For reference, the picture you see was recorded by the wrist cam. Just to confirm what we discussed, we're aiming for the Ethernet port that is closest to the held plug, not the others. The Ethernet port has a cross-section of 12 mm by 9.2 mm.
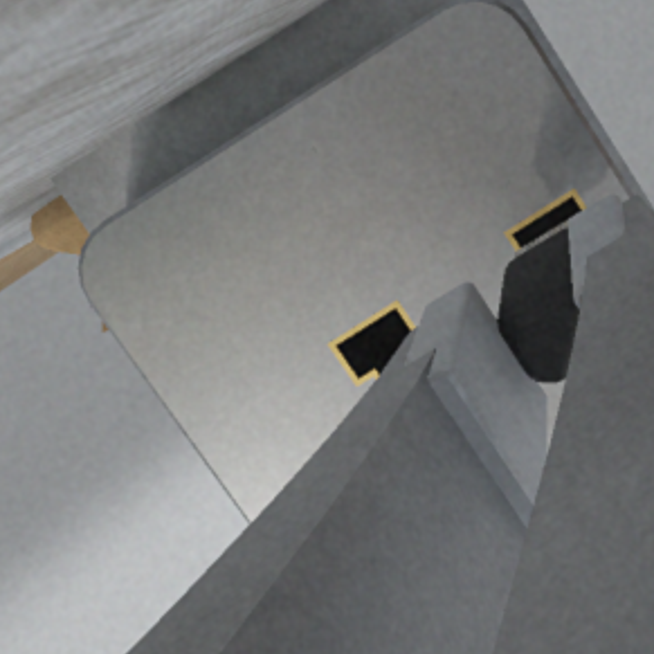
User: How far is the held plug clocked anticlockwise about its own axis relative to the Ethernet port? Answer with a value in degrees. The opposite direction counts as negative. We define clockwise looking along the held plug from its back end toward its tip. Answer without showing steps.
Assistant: -0.3
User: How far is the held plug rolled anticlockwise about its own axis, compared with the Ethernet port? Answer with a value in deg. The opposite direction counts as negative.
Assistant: -0.3
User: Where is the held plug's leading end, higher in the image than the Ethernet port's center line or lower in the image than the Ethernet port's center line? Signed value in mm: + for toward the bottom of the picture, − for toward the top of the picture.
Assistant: 0.0
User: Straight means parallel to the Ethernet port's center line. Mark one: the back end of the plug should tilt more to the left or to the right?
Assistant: right
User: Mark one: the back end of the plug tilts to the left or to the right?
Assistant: left
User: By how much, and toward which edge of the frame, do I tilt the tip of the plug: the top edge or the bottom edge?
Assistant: 2.0° toward the bottom edge
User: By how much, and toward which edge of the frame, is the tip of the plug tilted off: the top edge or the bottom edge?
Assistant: 2.0° toward the top edge
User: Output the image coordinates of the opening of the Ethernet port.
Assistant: (553, 232)
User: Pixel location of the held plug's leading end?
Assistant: (558, 250)
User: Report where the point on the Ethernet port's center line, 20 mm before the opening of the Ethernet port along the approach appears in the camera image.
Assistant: (561, 261)
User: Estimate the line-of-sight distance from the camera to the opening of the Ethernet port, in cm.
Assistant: 17.5 cm
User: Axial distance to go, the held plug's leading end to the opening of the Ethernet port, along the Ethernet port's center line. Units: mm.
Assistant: Hard to tell from nearly end-on: about 10 to 28 mm. A look from the side would settle it.
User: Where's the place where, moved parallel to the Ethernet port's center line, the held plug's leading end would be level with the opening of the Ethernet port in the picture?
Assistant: (553, 232)
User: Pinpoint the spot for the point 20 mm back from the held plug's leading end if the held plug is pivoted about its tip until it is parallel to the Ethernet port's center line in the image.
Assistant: (567, 284)
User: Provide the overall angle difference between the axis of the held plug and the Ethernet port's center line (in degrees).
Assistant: 3.7
